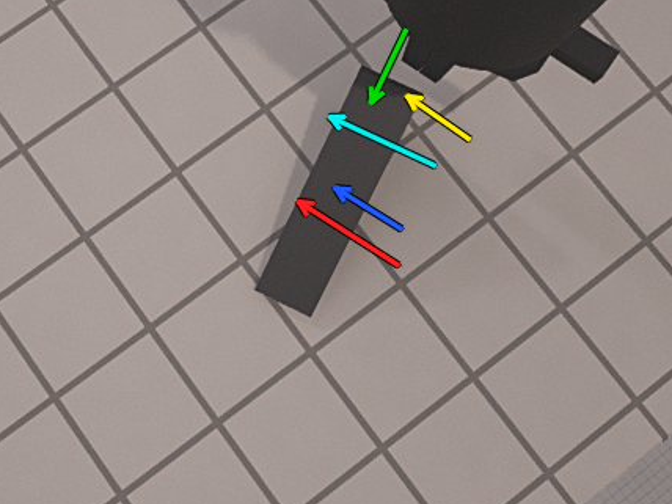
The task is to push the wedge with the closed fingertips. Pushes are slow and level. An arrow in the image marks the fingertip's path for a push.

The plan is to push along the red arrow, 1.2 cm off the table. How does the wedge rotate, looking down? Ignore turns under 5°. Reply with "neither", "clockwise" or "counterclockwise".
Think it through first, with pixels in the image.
The push goes from (397, 265) to (299, 201).
In the image, it goes mostly left.
The center of mass is at (346, 171).
The push's line passes below the center of mass.
Pushing left, below the center of mass, turns it clockwise.
Answer: clockwise
